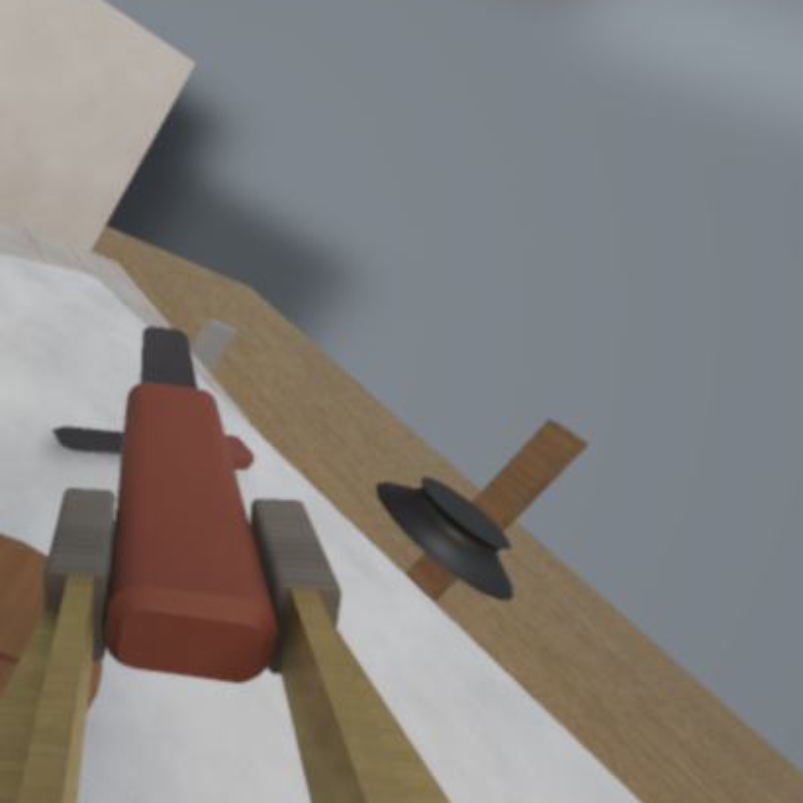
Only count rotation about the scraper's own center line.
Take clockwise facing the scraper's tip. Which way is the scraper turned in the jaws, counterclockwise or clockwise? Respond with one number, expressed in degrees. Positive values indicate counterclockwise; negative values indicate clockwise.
5
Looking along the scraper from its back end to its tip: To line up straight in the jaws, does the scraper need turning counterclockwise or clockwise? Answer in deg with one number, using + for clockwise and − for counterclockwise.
-5
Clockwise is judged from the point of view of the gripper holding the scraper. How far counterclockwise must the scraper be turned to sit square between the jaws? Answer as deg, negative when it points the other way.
5
